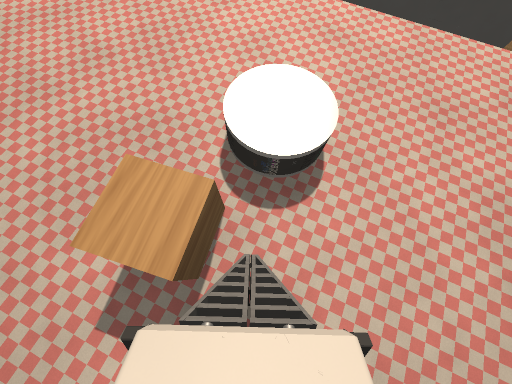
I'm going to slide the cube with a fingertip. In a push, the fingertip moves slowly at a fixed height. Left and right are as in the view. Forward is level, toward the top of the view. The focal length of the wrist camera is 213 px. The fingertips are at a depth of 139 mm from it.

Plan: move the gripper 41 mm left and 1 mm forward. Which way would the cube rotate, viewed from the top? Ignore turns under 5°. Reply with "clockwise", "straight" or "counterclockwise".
clockwise
